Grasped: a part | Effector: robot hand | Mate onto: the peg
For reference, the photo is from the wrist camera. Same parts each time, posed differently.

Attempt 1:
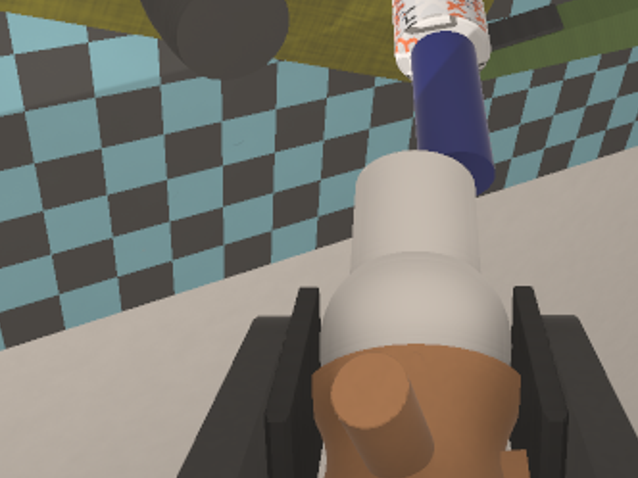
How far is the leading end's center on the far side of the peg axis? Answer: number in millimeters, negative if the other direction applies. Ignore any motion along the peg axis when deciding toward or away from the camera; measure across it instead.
1
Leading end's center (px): [415, 187]
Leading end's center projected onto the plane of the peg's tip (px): [415, 184]
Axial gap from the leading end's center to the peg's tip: 0 mm

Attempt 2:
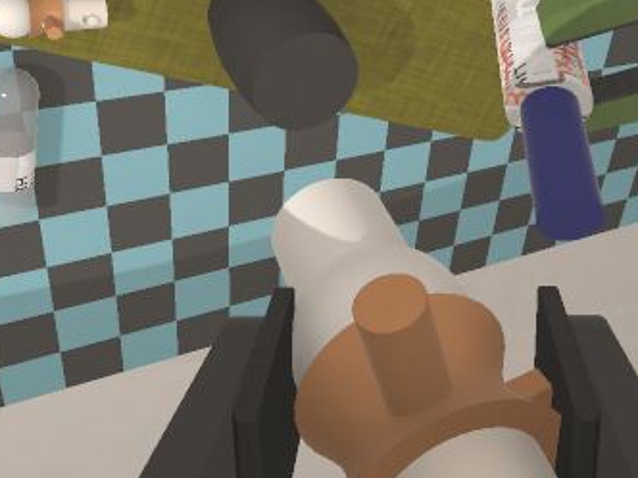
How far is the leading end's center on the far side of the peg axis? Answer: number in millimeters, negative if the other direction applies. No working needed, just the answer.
-6
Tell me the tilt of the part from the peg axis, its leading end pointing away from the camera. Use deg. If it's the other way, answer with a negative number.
10
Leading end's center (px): [328, 226]
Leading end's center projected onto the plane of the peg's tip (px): [331, 196]
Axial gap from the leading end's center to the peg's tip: 5 mm

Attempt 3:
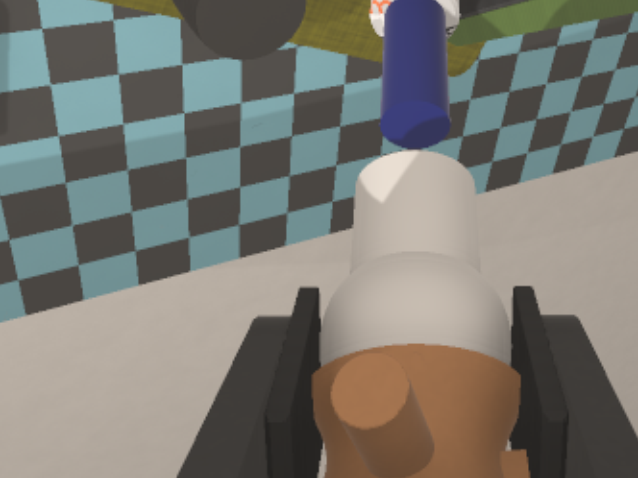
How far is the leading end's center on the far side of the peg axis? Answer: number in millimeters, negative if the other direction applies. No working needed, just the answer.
0
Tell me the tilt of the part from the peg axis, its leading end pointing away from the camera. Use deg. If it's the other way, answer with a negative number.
0
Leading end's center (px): [415, 187]
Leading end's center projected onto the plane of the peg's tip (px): [415, 125]
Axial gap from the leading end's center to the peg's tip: 10 mm

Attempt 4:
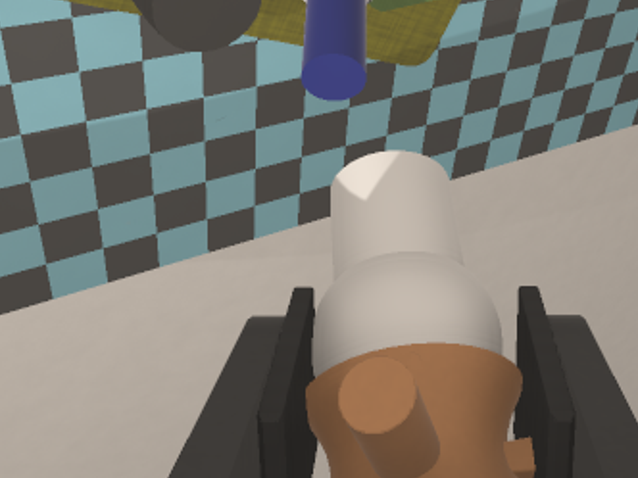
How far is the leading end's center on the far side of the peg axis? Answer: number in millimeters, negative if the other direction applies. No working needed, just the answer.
-2
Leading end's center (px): [390, 188]
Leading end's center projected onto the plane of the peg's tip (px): [386, 66]
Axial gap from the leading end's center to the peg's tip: 21 mm

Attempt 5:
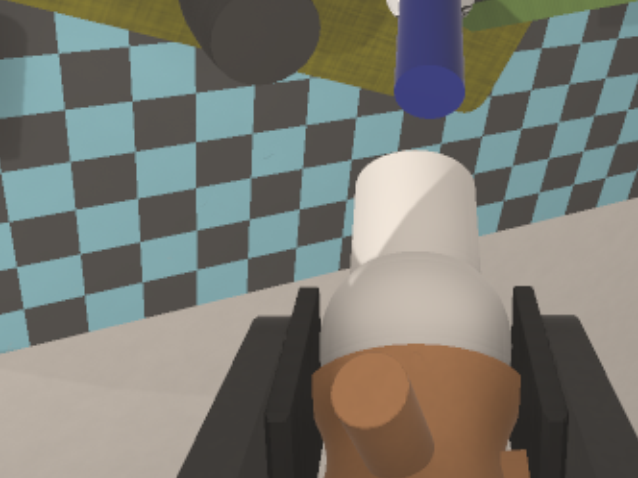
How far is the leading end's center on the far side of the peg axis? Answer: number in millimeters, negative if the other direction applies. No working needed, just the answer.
4
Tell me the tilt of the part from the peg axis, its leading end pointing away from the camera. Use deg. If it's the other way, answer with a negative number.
-4
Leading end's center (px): [415, 187]
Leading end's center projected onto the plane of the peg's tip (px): [417, 117]
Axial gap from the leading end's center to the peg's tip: 12 mm

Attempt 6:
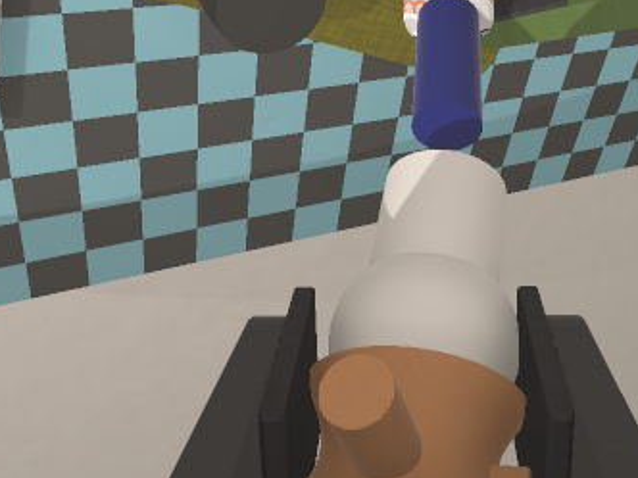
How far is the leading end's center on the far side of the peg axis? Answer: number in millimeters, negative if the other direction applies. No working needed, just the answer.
0
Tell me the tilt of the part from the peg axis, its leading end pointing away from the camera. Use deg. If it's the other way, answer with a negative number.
-1
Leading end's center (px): [446, 186]
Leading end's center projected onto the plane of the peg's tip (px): [447, 127]
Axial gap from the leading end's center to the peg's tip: 9 mm

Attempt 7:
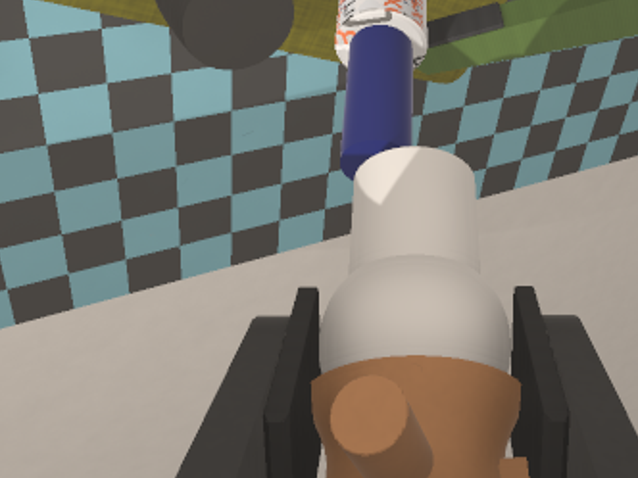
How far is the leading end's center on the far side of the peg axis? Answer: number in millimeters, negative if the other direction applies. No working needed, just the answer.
-3
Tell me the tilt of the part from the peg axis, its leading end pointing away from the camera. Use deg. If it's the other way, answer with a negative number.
-4
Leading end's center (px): [414, 181]
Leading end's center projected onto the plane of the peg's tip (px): [414, 150]
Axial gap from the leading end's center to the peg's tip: 5 mm

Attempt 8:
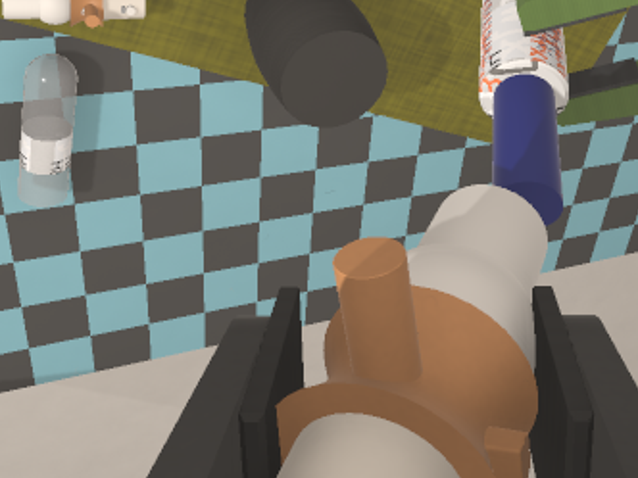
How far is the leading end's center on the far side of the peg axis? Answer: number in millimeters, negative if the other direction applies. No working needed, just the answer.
0
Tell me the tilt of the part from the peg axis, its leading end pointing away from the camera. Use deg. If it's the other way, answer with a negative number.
16
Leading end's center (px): [491, 233]
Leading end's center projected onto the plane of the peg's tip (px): [491, 207]
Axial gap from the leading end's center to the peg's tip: 4 mm
